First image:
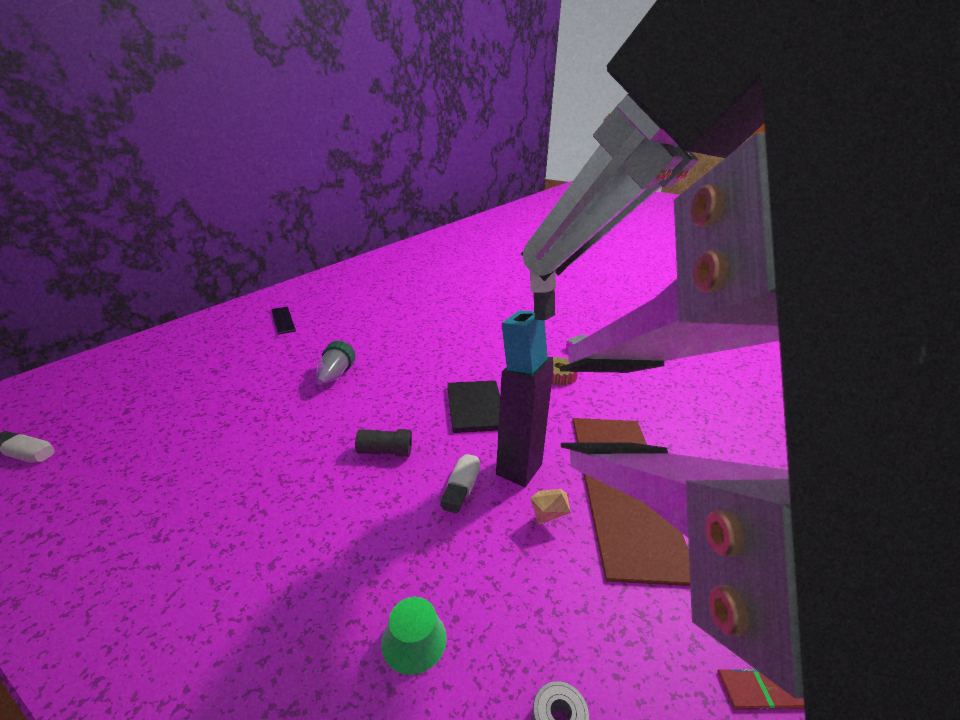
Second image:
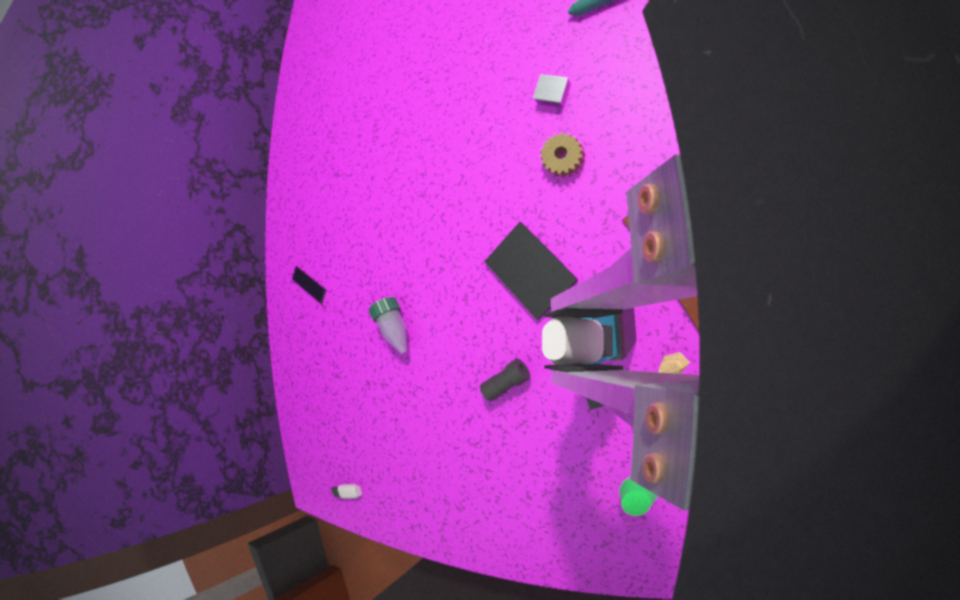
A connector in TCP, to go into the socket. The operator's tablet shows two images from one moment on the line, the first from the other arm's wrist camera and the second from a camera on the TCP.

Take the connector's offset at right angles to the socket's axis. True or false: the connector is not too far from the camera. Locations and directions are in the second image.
True
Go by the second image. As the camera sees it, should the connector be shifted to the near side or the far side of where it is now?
the far side
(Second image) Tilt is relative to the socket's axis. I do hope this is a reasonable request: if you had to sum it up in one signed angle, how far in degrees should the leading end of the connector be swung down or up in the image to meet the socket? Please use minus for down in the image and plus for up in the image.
+7°
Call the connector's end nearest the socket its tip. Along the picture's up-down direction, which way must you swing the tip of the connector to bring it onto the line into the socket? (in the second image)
Upward
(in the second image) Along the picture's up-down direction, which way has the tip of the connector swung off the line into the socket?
Downward
